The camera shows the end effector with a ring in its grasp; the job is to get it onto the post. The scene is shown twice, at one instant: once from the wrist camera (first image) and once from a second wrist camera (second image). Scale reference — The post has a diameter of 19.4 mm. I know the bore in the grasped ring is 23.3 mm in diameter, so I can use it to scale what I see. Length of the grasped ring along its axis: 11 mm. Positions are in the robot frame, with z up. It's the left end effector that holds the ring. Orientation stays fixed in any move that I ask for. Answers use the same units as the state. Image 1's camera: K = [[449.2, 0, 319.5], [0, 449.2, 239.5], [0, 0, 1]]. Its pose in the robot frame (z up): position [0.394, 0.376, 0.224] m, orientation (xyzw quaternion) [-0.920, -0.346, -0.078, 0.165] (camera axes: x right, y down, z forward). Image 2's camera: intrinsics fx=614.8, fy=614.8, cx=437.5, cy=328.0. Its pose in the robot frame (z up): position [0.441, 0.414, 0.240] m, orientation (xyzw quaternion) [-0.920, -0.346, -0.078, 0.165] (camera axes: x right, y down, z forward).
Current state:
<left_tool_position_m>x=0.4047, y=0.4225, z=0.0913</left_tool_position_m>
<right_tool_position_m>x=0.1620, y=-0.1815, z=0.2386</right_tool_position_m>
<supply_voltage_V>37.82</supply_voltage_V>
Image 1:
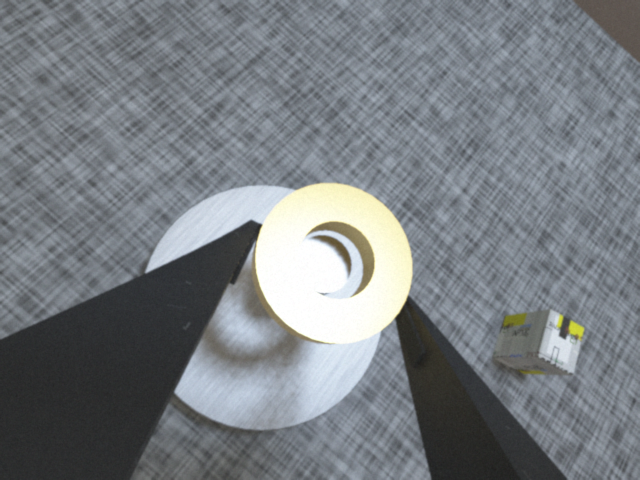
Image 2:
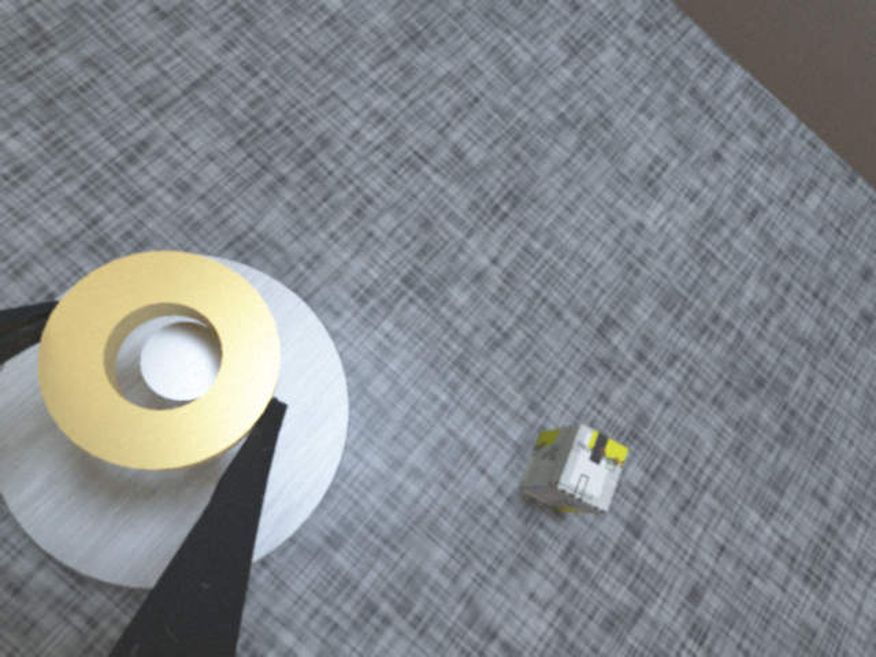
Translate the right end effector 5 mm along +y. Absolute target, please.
x=0.1620, y=-0.1765, z=0.2386
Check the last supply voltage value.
37.82 V
